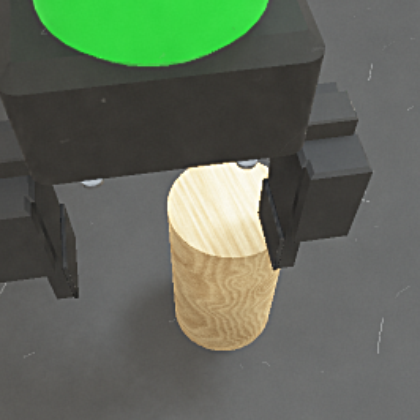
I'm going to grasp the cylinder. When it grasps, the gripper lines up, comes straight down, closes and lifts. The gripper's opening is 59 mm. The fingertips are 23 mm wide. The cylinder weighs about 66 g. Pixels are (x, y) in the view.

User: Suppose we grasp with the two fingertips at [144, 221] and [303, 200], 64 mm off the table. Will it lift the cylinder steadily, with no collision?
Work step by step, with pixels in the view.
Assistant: Way in: clear.
The fingers overlap it by 13 mm from their tips.
Width at the pads: 42 mm
Once gripped, the pads press on it head-on.
Weight: about 66 g
Center of mass: [225, 263], 7 mm horizontally from the middle of where it's gripped
The pads can hold that.
Answer: Yes
